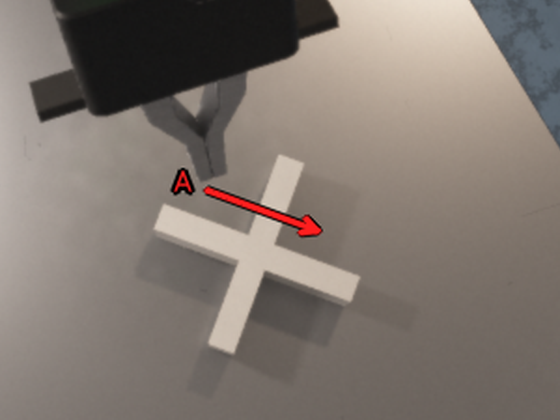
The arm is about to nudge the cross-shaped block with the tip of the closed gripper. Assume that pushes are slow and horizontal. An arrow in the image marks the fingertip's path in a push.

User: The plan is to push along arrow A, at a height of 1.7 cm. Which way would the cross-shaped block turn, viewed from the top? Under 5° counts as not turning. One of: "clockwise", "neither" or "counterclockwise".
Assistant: clockwise
